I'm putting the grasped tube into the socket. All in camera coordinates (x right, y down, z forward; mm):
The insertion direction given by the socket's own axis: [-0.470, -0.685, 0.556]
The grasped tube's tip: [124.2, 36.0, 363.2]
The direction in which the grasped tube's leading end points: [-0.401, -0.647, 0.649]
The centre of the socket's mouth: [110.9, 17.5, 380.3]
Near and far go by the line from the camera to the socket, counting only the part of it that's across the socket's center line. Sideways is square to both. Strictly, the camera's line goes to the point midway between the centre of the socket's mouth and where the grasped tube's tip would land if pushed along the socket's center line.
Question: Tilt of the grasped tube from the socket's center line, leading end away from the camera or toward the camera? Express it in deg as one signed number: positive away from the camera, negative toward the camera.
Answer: 7

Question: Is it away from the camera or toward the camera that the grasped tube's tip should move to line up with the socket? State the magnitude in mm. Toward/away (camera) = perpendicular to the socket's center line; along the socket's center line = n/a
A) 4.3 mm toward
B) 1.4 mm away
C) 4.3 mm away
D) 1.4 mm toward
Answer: B

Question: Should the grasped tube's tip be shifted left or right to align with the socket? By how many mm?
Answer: Left, 0.9 mm

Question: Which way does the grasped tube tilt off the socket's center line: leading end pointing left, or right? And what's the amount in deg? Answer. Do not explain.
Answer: Right, 1 deg
